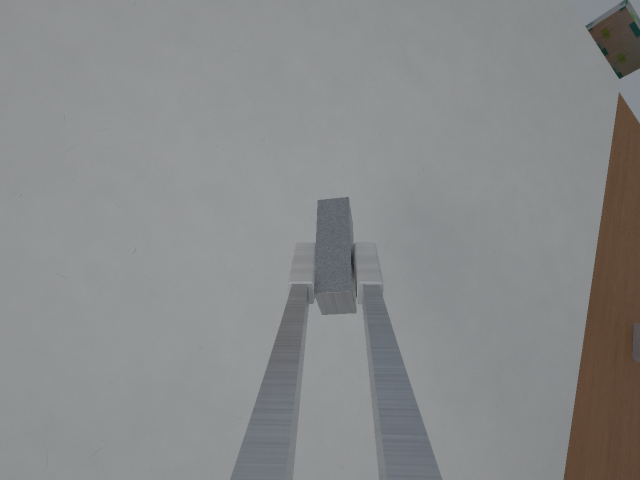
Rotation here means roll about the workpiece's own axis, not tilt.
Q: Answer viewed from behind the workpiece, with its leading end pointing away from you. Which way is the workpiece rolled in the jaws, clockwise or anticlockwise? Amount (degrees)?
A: anticlockwise, 8°

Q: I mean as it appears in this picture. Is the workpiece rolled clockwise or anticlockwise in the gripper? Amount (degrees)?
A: anticlockwise, 8°
